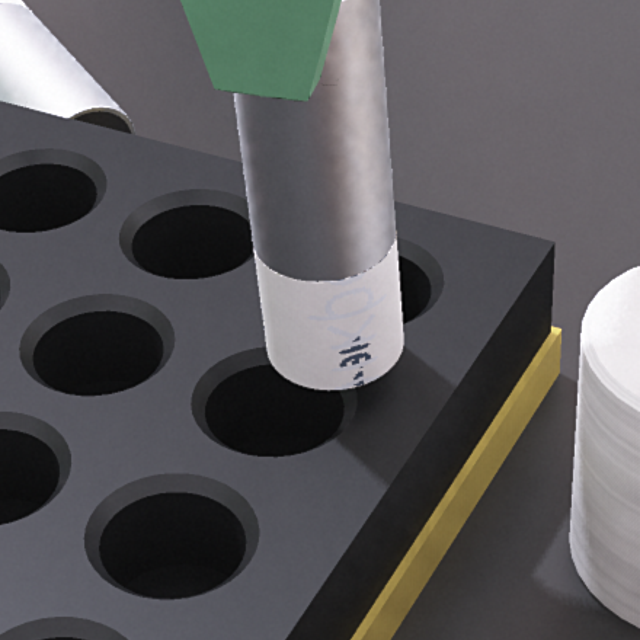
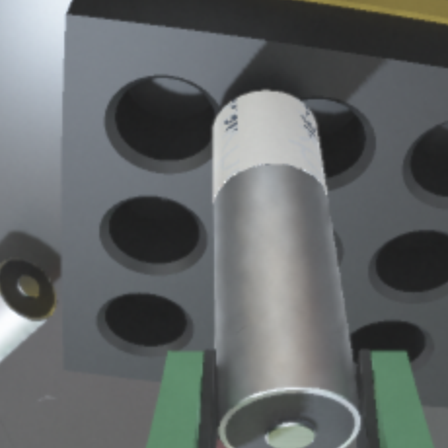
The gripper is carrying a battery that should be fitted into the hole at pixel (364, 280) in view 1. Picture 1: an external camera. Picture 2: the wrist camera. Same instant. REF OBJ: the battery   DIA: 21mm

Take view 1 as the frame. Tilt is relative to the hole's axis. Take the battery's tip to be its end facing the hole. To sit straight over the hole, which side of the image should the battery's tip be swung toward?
Left
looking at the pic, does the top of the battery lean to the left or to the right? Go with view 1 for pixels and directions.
left
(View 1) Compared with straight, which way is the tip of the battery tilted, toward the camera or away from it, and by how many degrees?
Away from the camera, 3°
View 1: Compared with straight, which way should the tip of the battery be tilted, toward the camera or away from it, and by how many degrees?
Toward the camera, 3°
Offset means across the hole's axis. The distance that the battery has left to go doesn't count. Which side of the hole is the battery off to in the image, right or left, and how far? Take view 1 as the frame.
Left, 5 mm
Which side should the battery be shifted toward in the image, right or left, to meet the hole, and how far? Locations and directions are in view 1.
Right, 5 mm
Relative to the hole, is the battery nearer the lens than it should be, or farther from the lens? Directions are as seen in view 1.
Nearer
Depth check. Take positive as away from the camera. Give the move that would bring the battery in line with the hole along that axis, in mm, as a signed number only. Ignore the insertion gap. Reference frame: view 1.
+20
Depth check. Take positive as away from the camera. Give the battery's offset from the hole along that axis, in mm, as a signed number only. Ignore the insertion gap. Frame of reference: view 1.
-20
